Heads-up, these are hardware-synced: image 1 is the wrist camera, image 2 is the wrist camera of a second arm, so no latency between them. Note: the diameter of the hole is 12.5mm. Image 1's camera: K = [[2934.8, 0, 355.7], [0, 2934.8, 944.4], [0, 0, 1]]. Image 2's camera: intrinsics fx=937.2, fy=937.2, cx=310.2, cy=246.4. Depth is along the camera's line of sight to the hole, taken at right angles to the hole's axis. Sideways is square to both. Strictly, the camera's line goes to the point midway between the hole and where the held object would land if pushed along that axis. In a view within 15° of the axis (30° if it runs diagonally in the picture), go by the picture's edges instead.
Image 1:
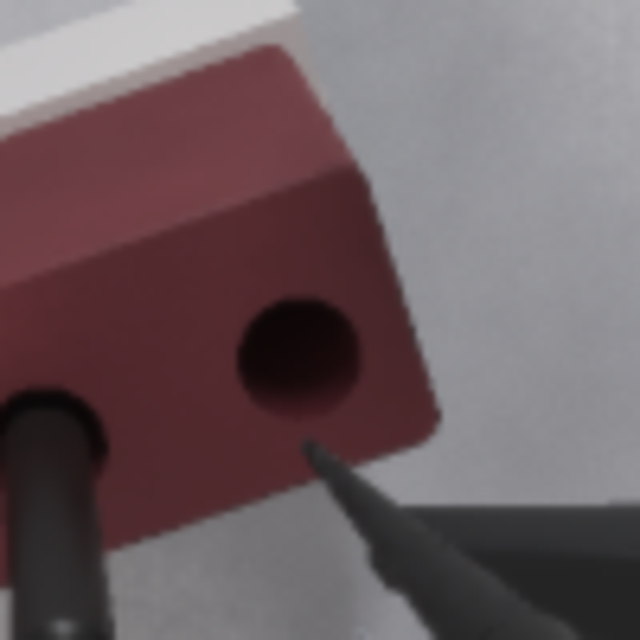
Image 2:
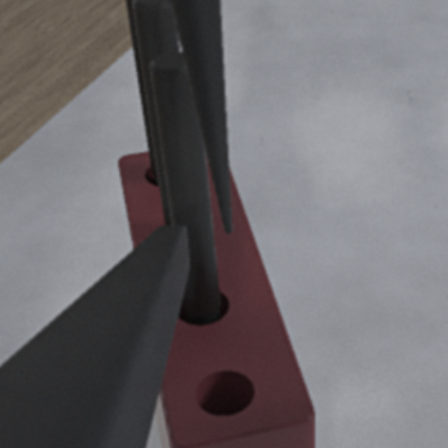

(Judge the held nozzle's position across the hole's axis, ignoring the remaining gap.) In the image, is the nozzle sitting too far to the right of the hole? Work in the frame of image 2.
Yes

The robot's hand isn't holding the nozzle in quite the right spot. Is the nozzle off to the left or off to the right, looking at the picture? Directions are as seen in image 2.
It's off to the right.

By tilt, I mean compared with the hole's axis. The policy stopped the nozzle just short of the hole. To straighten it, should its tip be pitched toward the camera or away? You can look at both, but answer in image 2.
Its tip should be pitched toward the camera.

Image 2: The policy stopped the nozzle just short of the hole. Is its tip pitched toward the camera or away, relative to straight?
Its tip is pitched away from the camera.

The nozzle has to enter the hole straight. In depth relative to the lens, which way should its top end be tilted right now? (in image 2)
Away from the lens

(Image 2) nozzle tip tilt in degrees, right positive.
2.1

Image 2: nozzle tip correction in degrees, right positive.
-2.1

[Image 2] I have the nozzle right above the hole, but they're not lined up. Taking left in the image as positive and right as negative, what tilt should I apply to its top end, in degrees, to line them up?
-2.1°

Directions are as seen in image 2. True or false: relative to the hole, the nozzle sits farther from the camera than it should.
True

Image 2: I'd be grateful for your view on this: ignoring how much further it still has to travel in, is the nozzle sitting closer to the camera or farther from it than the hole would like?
farther

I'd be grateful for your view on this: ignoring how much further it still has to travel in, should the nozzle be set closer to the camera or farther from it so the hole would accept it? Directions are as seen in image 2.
closer
